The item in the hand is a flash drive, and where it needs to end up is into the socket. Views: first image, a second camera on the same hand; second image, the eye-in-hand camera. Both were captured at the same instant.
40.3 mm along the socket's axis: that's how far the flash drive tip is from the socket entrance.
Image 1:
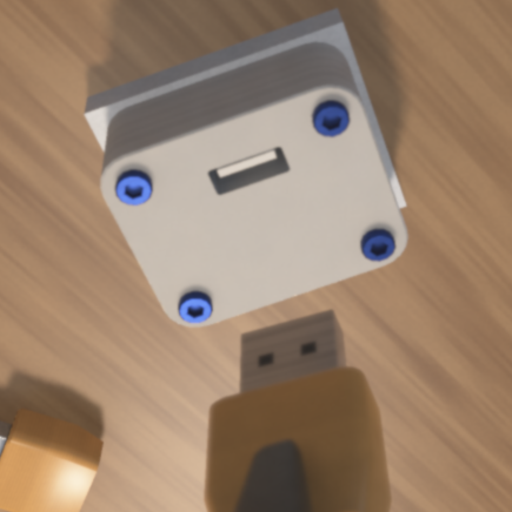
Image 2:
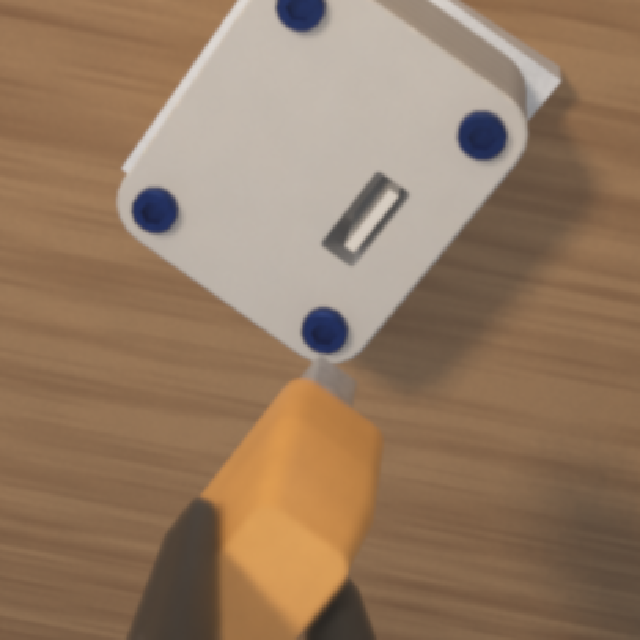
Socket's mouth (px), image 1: (249, 171)
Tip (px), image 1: (292, 332)
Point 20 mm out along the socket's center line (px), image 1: (258, 244)
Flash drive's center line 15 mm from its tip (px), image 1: (295, 429)
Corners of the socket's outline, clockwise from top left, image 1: (206, 171), (280, 145), (291, 170), (217, 196)
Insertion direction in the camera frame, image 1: [-0.11, -0.47, 0.88]
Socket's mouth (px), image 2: (364, 219)
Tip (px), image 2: (302, 413)
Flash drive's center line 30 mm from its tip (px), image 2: (250, 603)
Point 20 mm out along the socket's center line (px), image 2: (345, 293)
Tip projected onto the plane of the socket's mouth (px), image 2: (352, 237)
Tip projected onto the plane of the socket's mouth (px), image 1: (266, 164)

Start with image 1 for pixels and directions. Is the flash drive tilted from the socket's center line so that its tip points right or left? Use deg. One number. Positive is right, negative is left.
5

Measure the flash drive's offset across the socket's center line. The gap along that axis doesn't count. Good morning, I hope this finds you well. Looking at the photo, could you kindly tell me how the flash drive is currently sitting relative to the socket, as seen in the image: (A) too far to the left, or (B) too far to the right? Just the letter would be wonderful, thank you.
B

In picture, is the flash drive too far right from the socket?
Yes

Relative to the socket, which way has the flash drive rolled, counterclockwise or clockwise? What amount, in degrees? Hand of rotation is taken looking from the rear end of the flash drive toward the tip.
0 deg

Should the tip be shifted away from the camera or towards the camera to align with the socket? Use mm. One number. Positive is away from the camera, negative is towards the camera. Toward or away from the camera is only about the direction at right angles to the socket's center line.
1

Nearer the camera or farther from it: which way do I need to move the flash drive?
Farther from it.

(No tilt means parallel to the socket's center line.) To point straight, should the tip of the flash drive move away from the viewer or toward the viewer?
away

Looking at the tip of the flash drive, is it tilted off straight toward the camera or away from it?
Toward
